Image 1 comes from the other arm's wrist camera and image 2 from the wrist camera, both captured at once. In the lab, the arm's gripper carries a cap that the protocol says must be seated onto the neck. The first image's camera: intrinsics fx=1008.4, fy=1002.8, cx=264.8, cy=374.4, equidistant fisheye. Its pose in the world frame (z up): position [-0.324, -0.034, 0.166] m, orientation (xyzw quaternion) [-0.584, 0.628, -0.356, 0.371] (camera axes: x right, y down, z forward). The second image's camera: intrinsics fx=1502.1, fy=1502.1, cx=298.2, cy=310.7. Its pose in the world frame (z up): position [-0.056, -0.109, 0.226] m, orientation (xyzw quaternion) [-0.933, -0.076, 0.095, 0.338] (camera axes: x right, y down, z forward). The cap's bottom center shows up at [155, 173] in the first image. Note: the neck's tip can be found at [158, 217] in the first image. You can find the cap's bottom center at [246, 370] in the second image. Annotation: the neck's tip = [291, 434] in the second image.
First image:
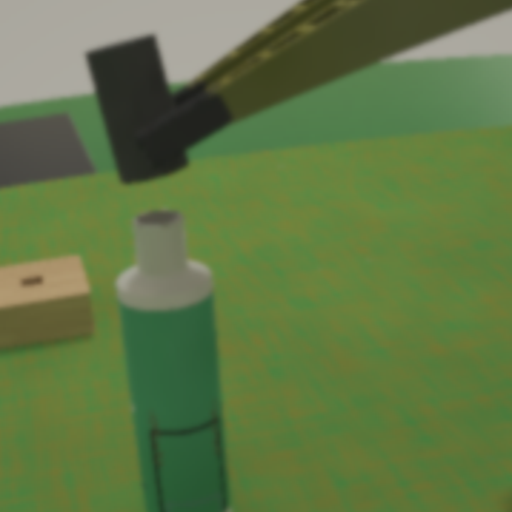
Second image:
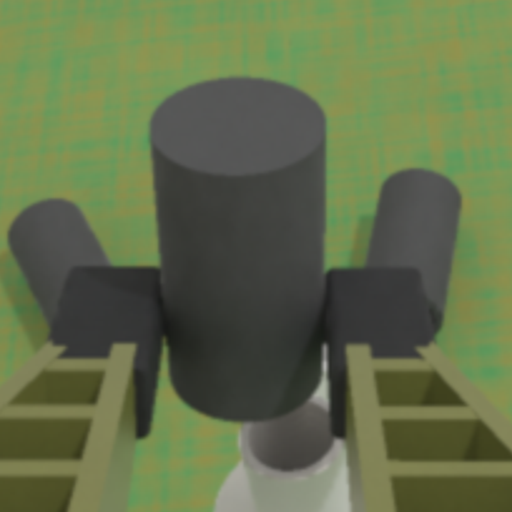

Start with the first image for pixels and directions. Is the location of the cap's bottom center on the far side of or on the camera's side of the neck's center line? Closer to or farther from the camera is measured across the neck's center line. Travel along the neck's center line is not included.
camera's side

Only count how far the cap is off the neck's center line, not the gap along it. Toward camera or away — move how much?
3.4 mm away from the camera.

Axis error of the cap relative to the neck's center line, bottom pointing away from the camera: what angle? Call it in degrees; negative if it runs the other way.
-5.9

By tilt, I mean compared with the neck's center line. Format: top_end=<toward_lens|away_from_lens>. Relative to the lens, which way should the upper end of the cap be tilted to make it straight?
top_end=toward_lens
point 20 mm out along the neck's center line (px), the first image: [150, 137]
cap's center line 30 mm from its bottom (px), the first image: [121, 49]
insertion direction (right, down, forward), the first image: [0.05, 0.88, 0.47]
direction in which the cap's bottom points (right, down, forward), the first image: [0.23, 0.89, 0.39]
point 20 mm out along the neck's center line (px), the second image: [267, 322]
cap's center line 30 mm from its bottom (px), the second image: [238, 138]
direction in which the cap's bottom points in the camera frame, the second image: [0.00, 0.76, 0.65]
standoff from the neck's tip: 12.2 mm
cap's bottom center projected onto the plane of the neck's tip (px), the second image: [262, 435]
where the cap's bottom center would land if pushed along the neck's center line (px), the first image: [159, 222]
